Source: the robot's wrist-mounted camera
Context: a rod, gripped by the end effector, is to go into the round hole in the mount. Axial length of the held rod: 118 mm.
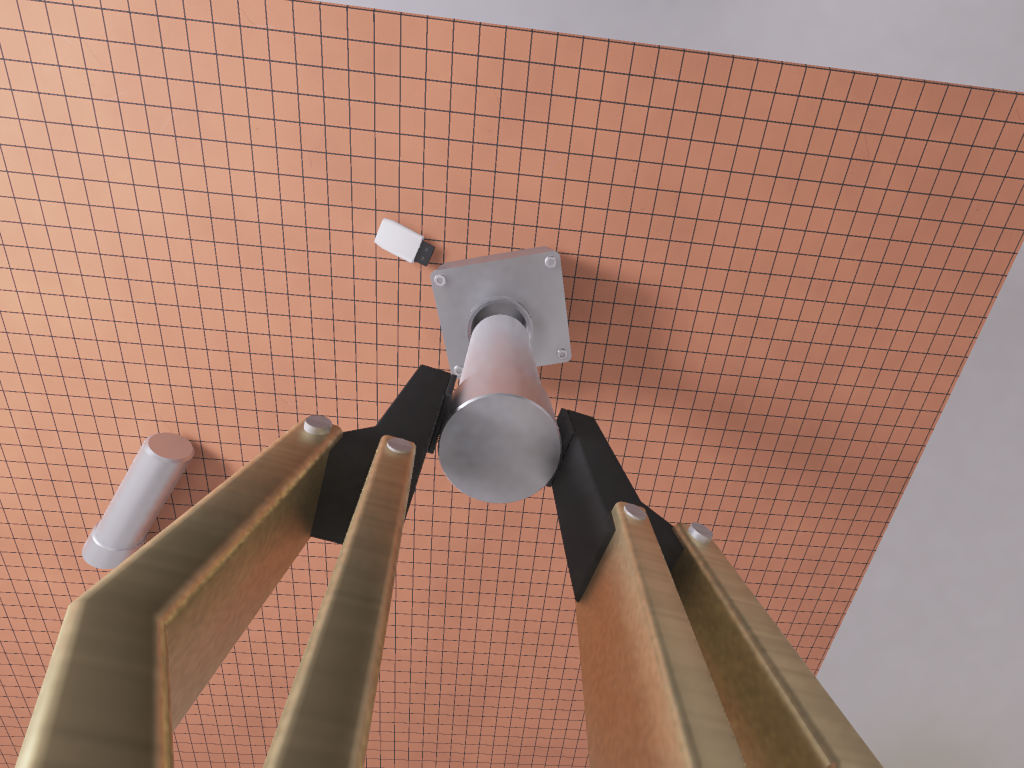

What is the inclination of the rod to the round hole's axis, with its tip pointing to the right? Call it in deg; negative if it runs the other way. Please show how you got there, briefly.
Tip at (500, 343)
50 mm back along its center line: (500, 373)
If it were straight, that would be at (499, 374)
The difference has a component of 0.2 px to the right
At about 2.38 px/mm, that's 0.2 / 2.38 = 0.1 mm
Its back end leans asin(0.1 / 50) = 0° that way
Answer: 0
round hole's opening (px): (499, 332)
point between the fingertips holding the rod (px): (500, 418)
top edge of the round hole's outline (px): (498, 303)
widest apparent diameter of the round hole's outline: 57 px
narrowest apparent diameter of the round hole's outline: 55 px
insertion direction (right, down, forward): [-0.02, -0.35, 0.94]
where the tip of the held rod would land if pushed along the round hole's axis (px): (500, 332)
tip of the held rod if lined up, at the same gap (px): (499, 342)
